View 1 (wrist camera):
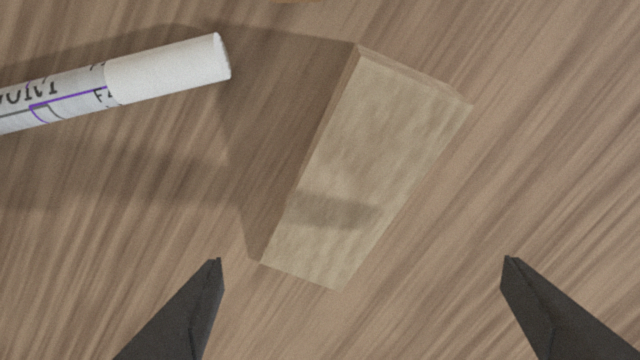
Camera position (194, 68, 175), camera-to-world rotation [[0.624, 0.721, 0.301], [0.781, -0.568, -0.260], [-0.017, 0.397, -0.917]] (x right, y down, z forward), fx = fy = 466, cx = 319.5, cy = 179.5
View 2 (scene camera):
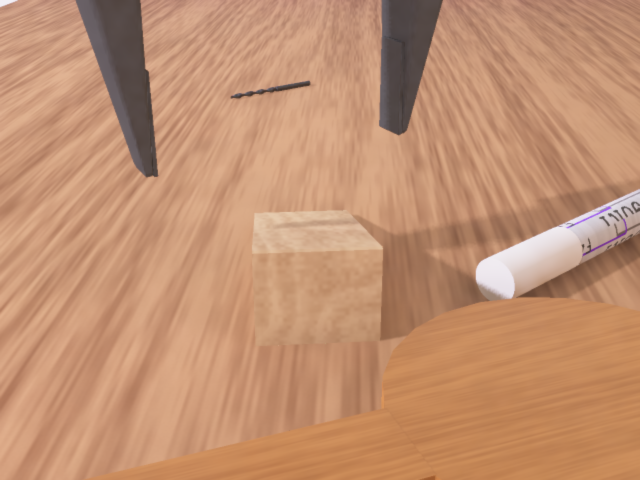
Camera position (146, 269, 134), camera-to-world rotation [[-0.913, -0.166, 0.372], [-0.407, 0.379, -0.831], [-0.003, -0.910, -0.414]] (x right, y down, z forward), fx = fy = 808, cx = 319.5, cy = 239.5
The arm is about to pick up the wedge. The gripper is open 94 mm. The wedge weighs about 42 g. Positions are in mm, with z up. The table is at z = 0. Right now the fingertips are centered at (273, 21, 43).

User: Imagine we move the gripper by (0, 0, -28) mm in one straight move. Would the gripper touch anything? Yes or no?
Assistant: No

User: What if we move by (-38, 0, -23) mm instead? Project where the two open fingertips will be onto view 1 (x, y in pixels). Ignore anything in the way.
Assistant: (164, 166) and (425, 163)

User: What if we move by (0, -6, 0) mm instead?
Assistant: (209, 283) and (484, 281)
